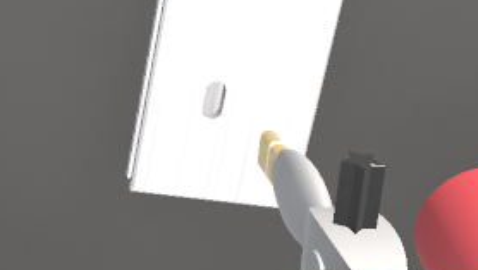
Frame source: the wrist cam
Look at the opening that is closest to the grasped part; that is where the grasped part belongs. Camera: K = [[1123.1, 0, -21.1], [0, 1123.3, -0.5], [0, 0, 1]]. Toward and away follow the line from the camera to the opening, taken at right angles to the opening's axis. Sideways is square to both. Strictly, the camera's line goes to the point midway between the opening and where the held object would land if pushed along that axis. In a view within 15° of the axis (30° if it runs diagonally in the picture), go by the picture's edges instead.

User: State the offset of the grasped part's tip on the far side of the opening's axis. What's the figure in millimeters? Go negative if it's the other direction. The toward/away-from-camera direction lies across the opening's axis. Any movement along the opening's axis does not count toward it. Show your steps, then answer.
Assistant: Tip at [266, 148], opening at [214, 100]
Gap along the axis ≈ 25.3 mm
Pushed straight in, it lands at [231, 74]
Its miss has a component of 18.1 px to the near side
Scale that way ≈ 5.79 px/mm
Offset = 18.1 / 5.79 = 3.1 mm
Answer: -3.1
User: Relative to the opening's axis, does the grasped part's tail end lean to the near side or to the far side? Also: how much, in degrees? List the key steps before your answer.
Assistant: If it were straight, the grasped part would be seen about 30° from end-on
It's seen about 33° from end-on
Its tail end leans 33 - 30 = 3° to the far side, so its tip points to the near side
Answer: far side, 3 degrees
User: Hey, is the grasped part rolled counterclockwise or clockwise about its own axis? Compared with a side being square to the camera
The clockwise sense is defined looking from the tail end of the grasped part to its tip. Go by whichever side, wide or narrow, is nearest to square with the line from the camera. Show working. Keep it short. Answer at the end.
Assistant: Across its tip, its midline runs from [258, 148] to [275, 148]
Square to the camera, that would run from [259, 153] to [273, 144]
So it's rolled about 36° clockwise
Answer: clockwise
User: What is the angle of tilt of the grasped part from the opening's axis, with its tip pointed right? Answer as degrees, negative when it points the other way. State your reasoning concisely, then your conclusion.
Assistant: Tip at [266, 148]
20 mm back along its center line: [321, 226]
If it were straight, that would be at [303, 226]
The difference has a component of 16.0 px right
At about 8.61 px/mm, that's 16.0 / 8.61 = 1.9 mm
Its tail end leans asin(1.9 / 20) = 5° that way, so its tip points left
Answer: -5
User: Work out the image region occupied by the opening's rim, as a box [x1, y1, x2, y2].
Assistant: [202, 82, 225, 119]
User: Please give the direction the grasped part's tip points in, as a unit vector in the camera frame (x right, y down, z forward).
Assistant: [-0.08, -0.34, 0.94]
